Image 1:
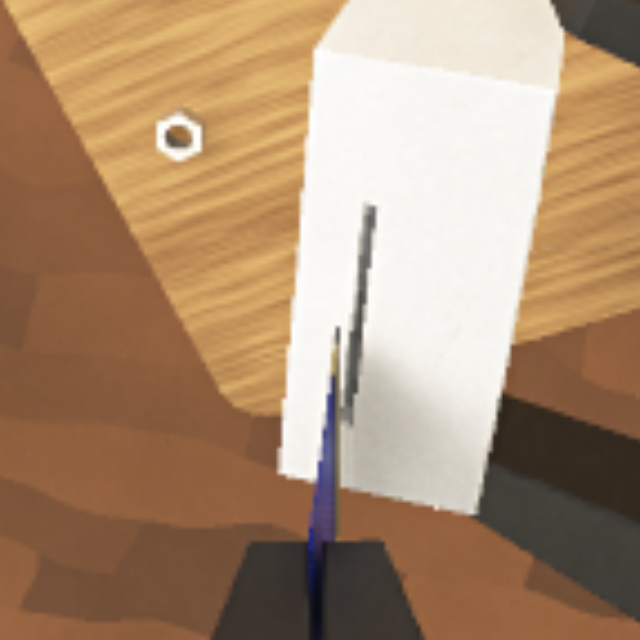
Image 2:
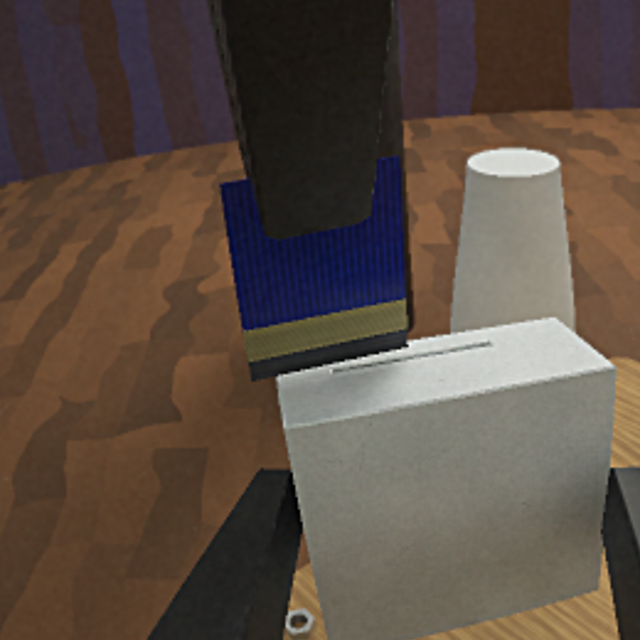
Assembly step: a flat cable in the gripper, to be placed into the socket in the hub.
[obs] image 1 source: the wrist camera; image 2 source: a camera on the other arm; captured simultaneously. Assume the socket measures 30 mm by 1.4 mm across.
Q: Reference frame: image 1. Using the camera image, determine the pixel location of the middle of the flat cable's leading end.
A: [338, 429]

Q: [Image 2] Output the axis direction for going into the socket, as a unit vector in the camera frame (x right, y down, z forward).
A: [0.07, 0.90, 0.42]

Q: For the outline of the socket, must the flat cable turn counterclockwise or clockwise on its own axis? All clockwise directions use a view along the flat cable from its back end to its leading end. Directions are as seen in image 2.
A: Clockwise

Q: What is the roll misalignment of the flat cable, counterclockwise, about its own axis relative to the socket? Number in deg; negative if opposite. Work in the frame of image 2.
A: 6

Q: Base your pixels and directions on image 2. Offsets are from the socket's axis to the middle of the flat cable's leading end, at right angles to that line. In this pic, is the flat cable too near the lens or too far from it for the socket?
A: Too near

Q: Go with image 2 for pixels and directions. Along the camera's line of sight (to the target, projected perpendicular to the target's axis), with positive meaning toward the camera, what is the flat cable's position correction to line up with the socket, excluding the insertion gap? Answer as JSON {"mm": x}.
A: {"mm": -1.7}

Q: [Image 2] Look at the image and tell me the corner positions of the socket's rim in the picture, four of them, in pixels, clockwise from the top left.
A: [331, 368], [489, 341], [492, 344], [332, 372]

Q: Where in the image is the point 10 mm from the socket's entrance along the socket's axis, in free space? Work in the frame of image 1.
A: [339, 367]

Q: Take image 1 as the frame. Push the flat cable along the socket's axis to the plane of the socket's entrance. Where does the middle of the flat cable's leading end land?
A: [340, 423]

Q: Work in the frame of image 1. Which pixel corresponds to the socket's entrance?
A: [357, 321]

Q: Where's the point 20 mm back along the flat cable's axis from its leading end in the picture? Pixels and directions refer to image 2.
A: [320, 260]

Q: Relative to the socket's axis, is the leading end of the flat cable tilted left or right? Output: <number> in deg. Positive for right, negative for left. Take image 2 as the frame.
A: -2

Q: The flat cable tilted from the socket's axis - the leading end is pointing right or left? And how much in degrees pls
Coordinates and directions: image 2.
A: Left, 2°

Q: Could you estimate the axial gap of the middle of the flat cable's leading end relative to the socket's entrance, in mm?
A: 1.2 mm

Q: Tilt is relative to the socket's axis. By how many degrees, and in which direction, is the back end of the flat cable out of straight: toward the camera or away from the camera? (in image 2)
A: 8°, toward the camera

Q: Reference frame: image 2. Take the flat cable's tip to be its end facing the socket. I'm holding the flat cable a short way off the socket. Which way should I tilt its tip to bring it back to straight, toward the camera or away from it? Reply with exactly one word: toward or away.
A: toward

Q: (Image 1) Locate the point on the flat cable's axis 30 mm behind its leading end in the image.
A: [317, 598]

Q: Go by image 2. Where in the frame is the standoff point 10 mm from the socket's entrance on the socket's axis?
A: [408, 304]

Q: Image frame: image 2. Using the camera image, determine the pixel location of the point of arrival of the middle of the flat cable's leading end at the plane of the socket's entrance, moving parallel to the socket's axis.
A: [331, 369]

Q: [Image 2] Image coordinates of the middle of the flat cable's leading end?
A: [330, 363]

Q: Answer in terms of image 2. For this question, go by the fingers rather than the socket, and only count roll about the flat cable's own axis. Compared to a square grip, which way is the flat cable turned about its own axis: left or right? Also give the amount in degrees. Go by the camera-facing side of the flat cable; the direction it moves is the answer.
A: 0°

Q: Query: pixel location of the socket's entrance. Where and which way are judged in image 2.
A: [413, 356]

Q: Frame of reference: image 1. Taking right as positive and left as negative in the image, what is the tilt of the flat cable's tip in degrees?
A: -8°

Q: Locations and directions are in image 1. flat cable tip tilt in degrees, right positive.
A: -8
